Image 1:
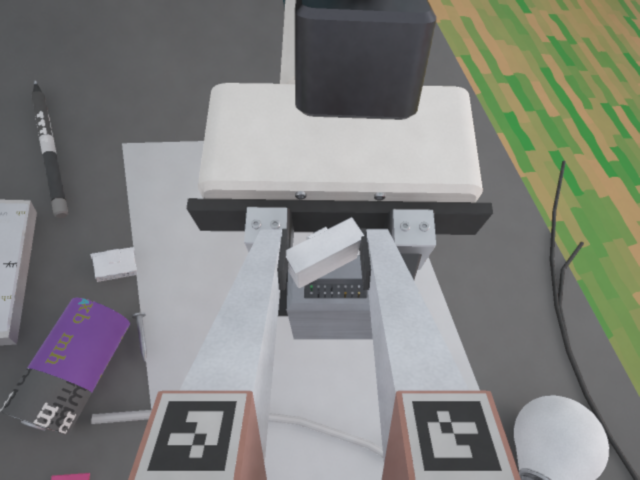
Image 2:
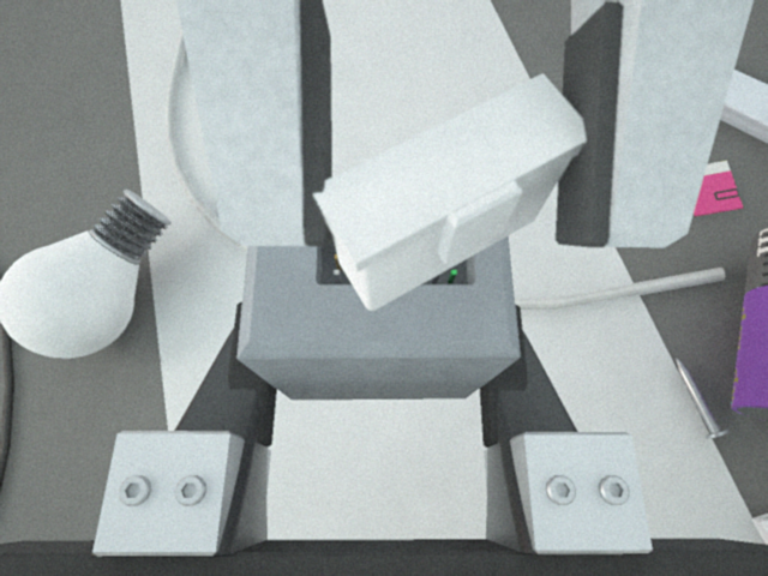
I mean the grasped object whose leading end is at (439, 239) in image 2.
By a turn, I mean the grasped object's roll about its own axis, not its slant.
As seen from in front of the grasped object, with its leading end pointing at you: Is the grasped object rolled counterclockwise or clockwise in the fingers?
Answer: clockwise
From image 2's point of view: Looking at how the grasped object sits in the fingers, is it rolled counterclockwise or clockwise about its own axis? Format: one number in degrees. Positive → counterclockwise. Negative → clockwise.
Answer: 30
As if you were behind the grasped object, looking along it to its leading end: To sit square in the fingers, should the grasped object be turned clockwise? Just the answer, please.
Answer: yes
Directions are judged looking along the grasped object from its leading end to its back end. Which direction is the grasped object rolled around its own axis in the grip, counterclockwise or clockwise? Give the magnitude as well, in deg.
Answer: clockwise, 30°
